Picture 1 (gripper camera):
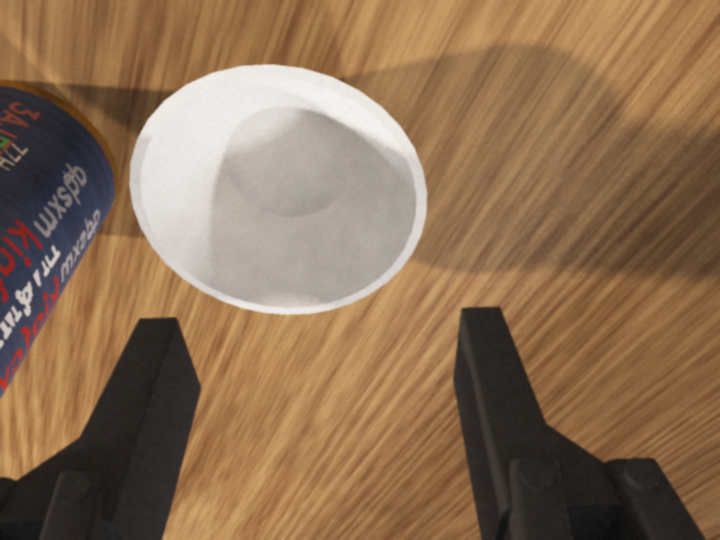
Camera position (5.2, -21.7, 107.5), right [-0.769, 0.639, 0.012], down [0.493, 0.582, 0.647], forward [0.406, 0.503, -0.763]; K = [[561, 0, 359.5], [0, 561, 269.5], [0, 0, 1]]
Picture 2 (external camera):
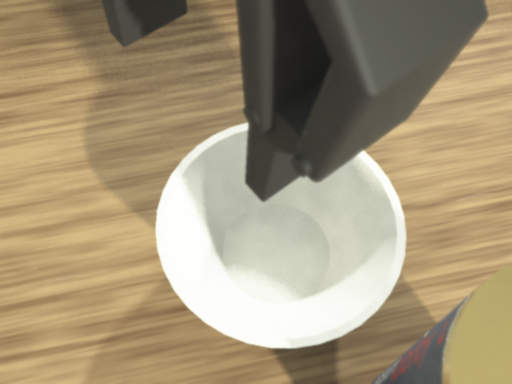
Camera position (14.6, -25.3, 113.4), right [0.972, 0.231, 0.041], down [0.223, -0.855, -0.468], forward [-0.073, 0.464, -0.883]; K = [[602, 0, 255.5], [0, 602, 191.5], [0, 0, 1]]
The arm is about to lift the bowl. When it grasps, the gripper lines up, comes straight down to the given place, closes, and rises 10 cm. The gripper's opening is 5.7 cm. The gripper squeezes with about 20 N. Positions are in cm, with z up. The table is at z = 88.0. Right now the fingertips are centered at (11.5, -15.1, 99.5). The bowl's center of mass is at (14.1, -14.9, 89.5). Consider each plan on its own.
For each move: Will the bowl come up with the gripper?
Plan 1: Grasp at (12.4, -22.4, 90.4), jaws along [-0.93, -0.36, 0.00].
No
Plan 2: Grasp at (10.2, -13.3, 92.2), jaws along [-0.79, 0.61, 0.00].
No
